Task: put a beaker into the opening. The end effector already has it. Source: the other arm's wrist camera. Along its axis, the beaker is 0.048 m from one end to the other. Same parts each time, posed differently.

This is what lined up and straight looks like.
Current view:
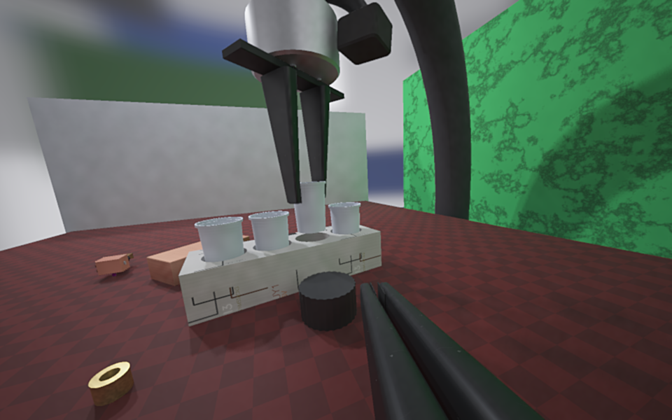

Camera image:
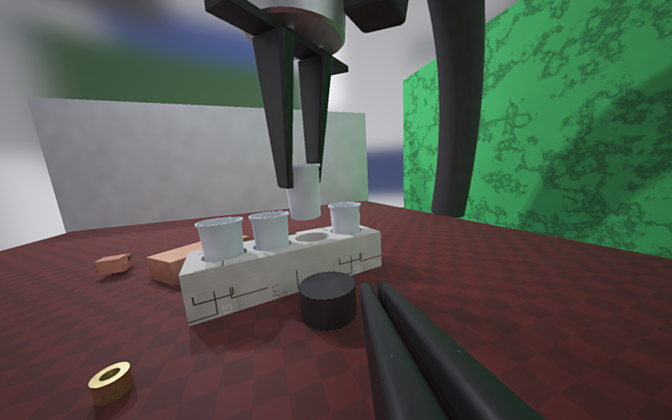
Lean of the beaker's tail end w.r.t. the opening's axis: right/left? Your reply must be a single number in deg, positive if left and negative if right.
+1
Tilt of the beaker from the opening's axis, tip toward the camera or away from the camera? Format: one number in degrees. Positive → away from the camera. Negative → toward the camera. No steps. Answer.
+6
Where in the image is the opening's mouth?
(312, 236)
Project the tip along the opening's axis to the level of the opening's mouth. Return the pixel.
(308, 239)
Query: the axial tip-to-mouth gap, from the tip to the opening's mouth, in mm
23.7 mm

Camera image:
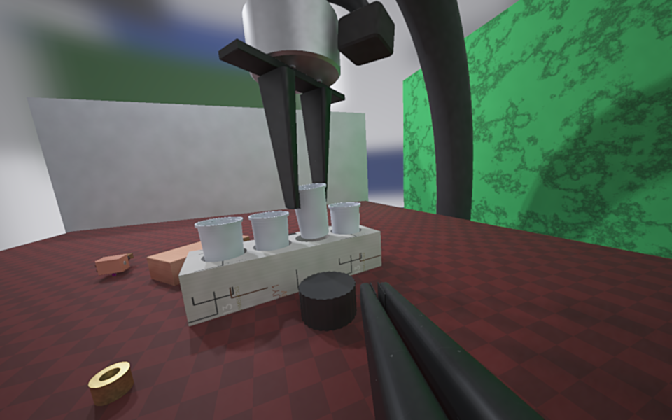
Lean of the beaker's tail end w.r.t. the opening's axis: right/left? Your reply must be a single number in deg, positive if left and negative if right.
+4
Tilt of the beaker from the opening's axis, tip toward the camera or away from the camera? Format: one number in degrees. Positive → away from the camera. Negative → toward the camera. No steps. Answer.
+5
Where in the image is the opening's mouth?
(312, 236)
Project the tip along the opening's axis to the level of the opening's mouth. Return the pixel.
(315, 237)
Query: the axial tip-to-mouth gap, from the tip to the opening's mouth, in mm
3.9 mm

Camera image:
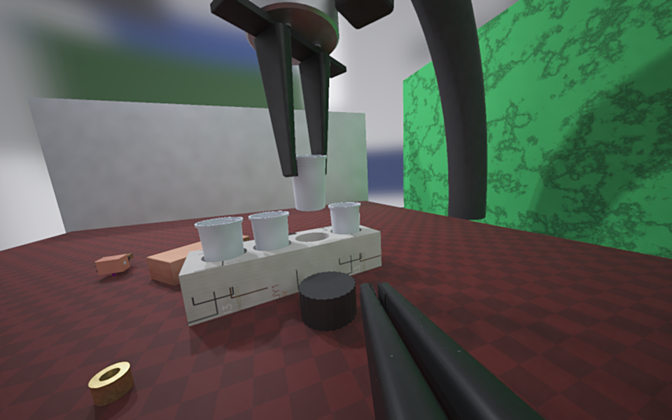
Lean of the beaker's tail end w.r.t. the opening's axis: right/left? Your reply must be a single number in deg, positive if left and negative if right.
-1
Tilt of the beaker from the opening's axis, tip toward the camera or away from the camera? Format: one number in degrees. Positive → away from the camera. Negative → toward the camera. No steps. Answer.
+8
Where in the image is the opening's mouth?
(312, 236)
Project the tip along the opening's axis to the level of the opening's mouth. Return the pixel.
(313, 238)
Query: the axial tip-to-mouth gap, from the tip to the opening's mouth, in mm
31.7 mm

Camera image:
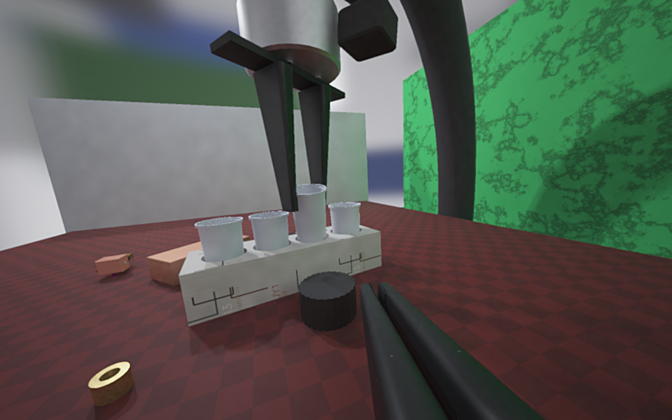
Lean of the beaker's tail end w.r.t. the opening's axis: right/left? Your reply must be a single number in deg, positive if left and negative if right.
+1
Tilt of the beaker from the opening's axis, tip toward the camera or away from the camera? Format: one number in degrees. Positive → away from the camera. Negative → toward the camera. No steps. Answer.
+12
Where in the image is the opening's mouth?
(312, 236)
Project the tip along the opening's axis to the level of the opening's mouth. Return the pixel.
(312, 239)
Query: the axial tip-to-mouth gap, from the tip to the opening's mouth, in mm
3.2 mm

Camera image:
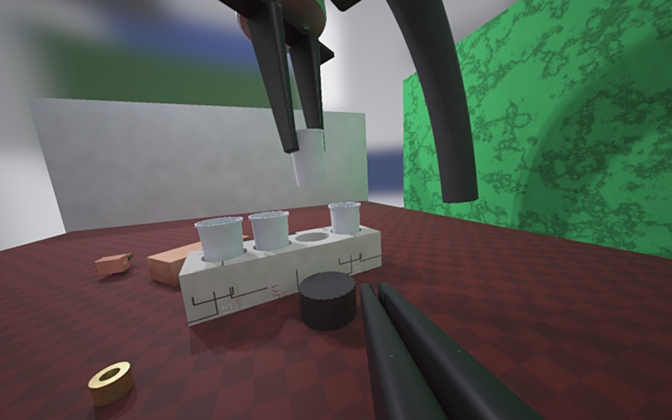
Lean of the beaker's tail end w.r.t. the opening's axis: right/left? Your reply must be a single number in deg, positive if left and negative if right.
+3
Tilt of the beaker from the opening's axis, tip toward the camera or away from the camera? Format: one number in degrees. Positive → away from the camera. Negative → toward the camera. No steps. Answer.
+1
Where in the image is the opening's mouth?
(312, 236)
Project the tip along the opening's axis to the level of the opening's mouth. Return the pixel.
(316, 237)
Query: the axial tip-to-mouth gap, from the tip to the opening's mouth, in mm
53.2 mm
